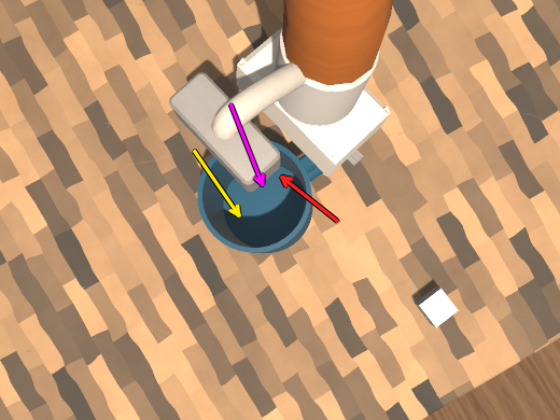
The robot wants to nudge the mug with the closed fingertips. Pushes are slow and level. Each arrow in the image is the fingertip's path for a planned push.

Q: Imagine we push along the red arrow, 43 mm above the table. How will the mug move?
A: It slides, and turns counterclockwise by about 40° (seen from above).

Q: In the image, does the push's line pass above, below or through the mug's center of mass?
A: Above it

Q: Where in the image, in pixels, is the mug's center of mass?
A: (268, 198)
